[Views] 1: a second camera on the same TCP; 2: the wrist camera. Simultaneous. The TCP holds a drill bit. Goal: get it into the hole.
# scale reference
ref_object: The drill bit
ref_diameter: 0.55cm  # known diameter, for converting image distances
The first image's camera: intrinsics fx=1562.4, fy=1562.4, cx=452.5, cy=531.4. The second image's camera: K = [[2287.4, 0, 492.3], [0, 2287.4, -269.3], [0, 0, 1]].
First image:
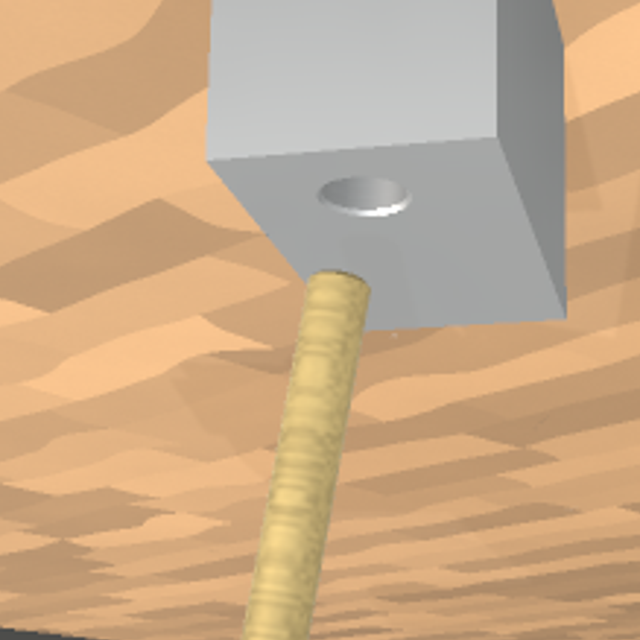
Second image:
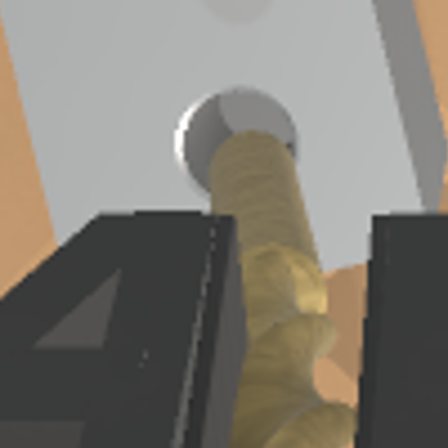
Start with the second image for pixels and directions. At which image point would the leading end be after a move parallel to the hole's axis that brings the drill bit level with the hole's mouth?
(265, 147)
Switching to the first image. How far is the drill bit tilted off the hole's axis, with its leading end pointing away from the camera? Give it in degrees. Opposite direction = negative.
-1
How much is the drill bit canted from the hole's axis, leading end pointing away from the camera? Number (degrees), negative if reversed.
-1
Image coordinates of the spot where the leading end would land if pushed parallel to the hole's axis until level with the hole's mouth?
(342, 196)
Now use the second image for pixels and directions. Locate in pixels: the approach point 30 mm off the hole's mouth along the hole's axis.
(166, 260)
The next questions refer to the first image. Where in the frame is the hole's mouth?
(364, 197)
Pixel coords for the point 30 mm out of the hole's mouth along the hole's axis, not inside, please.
(358, 532)
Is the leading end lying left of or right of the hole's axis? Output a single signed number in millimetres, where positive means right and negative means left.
-1.9
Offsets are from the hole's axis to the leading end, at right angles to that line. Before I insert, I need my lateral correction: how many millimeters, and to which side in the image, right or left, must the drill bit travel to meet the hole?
1.9 mm, right
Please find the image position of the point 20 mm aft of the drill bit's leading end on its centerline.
(299, 502)
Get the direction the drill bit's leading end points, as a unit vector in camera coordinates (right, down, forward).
[0.16, -0.97, 0.18]
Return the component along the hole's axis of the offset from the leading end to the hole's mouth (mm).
7.6
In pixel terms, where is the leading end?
(340, 279)
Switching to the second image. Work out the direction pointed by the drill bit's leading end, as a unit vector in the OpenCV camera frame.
[-0.14, 0.00, 0.99]
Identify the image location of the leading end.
(251, 172)
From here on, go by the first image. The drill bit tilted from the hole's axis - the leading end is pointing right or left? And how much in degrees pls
9° right
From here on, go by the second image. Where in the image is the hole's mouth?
(237, 147)
